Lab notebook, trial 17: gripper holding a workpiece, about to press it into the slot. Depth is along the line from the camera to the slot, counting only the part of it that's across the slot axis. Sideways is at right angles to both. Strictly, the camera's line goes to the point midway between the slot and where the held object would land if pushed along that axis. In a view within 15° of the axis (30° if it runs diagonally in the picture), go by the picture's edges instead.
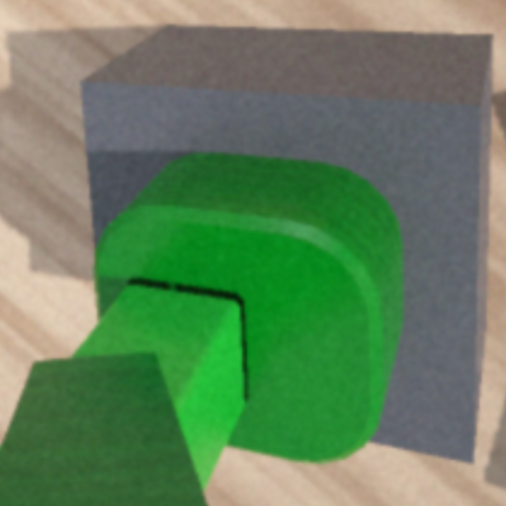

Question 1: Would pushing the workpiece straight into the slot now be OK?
Yes. It's lined up and straight, so slide it straight in.

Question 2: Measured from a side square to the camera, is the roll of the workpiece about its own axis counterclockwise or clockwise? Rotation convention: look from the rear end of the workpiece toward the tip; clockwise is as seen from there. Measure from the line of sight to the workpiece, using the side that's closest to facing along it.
Counterclockwise

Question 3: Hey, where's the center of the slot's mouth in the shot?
[186, 339]

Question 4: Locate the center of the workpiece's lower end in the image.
[185, 344]

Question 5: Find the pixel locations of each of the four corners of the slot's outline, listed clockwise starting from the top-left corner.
[126, 275], [244, 293], [249, 406], [134, 382]

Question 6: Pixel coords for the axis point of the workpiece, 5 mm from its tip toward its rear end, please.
[170, 368]

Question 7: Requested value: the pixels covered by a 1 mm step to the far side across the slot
6.5

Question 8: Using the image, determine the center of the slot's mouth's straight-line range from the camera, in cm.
11.9 cm

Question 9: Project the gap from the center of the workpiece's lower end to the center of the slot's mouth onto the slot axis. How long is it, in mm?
1.2 mm

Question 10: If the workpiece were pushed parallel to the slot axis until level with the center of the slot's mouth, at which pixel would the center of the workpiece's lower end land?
[188, 339]
